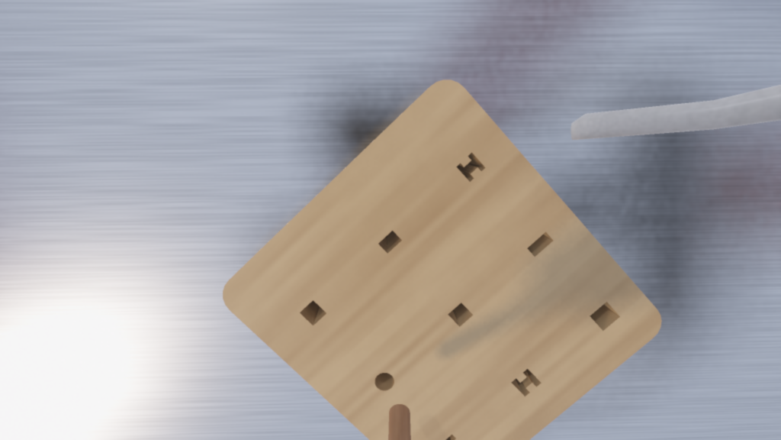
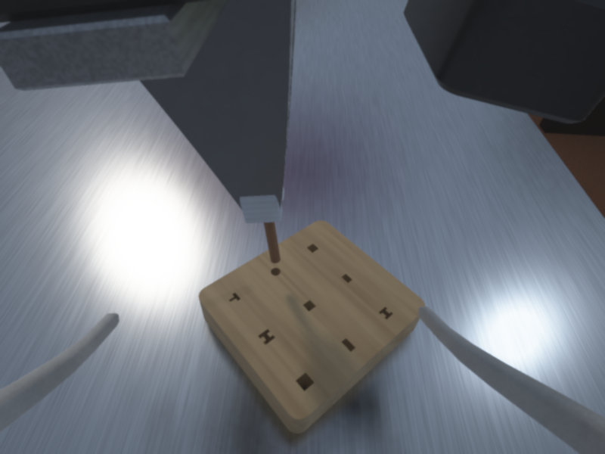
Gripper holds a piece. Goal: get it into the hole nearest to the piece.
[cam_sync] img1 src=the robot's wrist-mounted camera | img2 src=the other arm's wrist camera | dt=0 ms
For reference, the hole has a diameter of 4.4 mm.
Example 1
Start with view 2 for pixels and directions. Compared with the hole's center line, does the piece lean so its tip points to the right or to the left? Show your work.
Tip at (275, 259)
20 mm back along its center line: (269, 225)
If it were straight, that would be at (275, 226)
The difference has a component of 6.0 px to the left
At about 2.59 px/mm, that's 6.0 / 2.59 = 2.3 mm
Its rear end leans asin(2.3 / 20) = 7° that way, so its tip points to the right
So: right

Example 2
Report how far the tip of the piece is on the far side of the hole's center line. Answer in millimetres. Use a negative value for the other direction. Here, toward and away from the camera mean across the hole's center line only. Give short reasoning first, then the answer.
View 2: tip at (275, 259), hole at (275, 271)
View 1: tip at (399, 412), hole at (384, 381)
Let g be the gap along the axis, d the offset away from view 2's camera, and s the offset to the right in view 2
s ≈ 0.0 mm
In view 2 it looks 5.1 mm out along the axis: 0.61 g + 0.79 d = 5.1
In view 1 it looks 2.8 mm across the axis (right is positive): -1.0 d - 0.07 s = 2.8
Solving: g = 12.0 mm, d = -2.8 mm
So: -2.8

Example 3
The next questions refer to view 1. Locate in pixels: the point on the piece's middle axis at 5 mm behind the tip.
(399, 431)

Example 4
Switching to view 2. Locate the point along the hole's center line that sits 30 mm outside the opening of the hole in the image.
(275, 225)

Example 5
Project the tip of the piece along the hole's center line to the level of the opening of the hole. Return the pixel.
(275, 276)

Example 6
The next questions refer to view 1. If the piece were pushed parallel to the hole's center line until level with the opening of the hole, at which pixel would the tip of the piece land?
(397, 380)
